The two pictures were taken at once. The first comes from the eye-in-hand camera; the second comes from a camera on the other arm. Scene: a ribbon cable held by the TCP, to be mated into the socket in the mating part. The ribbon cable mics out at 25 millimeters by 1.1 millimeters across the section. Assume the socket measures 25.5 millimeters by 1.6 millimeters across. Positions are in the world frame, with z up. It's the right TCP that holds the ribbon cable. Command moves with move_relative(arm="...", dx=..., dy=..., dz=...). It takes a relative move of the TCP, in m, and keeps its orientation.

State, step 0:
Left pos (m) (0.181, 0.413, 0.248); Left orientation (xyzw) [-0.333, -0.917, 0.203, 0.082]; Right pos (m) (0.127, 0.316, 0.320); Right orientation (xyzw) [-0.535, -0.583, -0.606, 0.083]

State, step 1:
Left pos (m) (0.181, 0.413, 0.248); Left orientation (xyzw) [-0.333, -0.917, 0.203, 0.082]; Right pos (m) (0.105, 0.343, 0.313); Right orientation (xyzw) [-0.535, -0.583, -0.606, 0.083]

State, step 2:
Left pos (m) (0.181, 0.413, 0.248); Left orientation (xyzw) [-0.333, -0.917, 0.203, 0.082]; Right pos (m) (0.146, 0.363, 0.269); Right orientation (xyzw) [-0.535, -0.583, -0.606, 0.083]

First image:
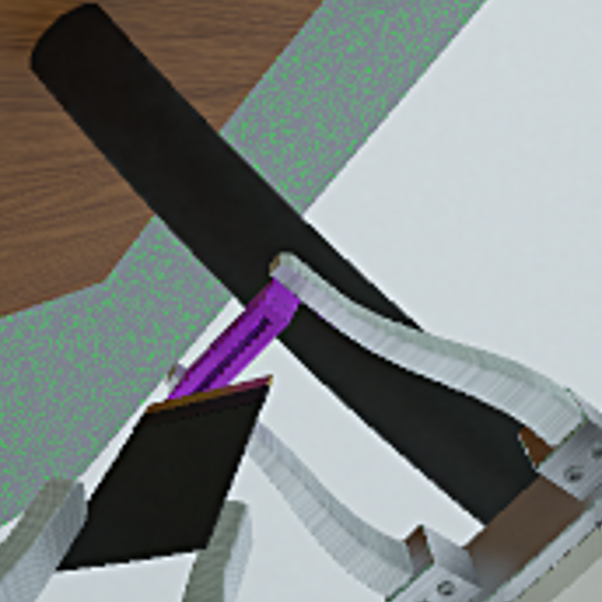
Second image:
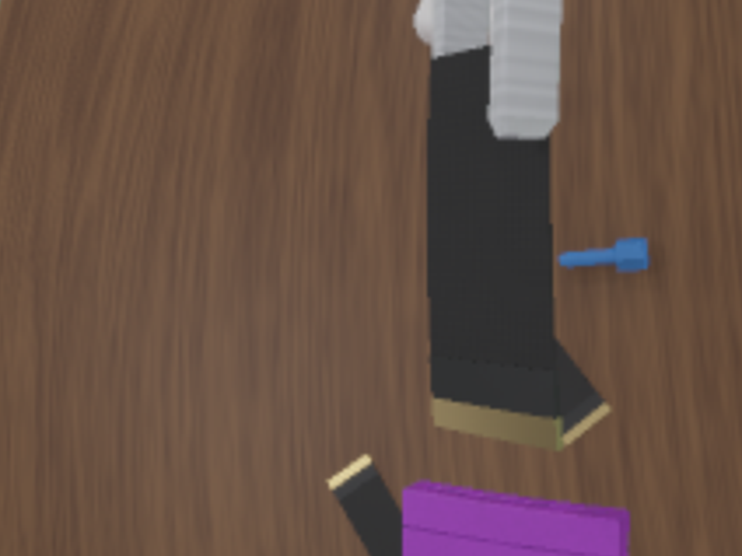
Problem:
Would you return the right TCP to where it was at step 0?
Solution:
move_relative(arm="right", dx=-0.019, dy=-0.047, dz=0.051)
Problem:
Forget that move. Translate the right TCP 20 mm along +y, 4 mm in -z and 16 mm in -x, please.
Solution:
move_relative(arm="right", dx=-0.016, dy=0.020, dz=-0.004)
